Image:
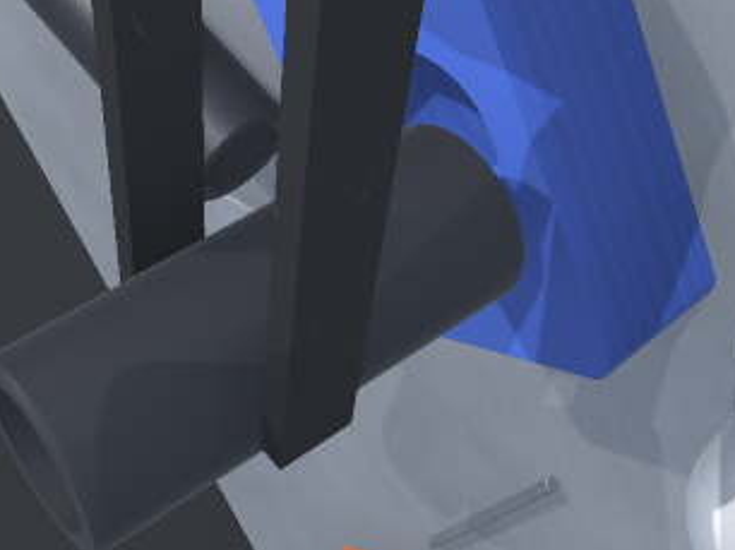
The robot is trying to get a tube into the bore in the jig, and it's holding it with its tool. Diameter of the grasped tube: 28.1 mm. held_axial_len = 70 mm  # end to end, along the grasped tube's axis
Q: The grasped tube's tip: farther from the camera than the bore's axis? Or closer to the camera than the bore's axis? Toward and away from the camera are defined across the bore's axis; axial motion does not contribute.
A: closer
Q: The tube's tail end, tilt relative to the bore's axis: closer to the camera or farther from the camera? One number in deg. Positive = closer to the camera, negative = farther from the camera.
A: +2
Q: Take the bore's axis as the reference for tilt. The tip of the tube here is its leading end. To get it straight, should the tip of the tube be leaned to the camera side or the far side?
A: Lean it 2° to the camera side.
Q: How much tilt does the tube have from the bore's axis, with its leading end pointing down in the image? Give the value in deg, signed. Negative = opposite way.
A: +4
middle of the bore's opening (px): [429, 135]
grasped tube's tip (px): [451, 213]
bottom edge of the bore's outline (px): [481, 212]
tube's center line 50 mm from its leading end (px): [167, 381]
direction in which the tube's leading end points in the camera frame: [0.81, -0.46, 0.37]
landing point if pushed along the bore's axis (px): [491, 185]
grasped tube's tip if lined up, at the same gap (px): [389, 161]
